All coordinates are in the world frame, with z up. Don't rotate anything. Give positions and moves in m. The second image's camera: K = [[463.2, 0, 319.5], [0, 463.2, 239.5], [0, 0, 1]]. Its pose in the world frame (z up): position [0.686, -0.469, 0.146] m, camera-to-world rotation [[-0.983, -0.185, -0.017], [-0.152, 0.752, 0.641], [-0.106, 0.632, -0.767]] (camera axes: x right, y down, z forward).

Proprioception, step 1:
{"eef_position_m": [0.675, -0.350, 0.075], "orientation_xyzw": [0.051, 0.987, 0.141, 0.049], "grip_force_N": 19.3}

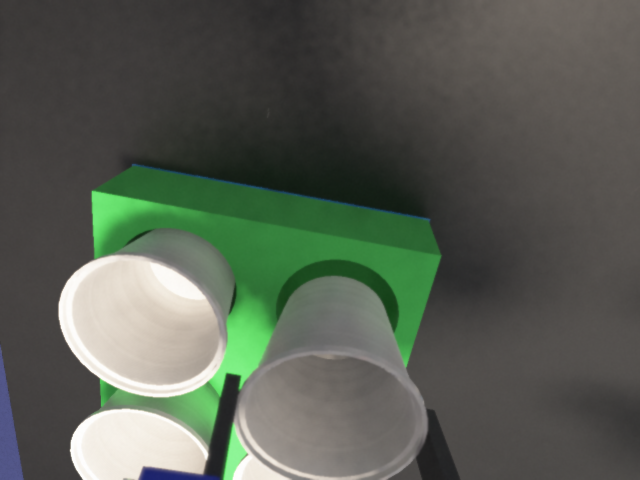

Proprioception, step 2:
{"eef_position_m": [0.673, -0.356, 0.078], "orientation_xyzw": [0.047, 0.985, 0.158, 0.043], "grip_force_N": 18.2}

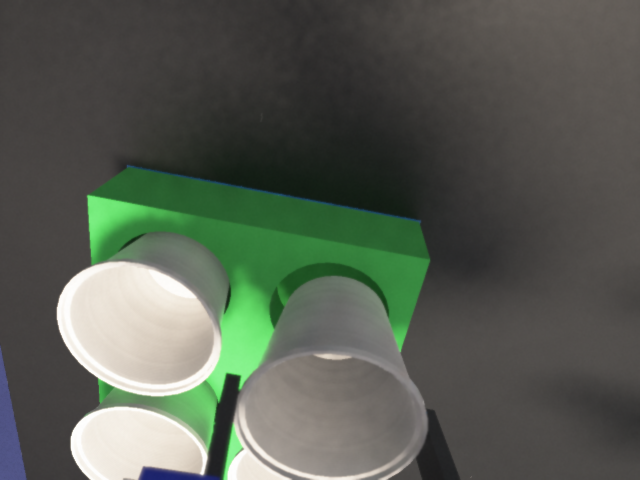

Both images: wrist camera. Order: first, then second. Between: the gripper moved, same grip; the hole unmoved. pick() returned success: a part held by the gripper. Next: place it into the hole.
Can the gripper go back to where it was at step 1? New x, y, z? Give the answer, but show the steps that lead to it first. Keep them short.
Now at [0.673, -0.356, 0.078]
Move by [0.002, 0.006, -0.003]
x: 0.673 + 0.002 = 0.675
y: -0.356 + 0.006 = -0.350
z: 0.078 - 0.003 = 0.075
Answer: [0.675, -0.350, 0.075]

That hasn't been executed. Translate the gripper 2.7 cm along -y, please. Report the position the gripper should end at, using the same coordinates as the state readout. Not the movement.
[0.673, -0.383, 0.078]

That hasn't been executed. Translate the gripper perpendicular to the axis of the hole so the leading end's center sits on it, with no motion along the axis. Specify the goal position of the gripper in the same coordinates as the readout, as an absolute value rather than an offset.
[0.675, -0.354, 0.078]
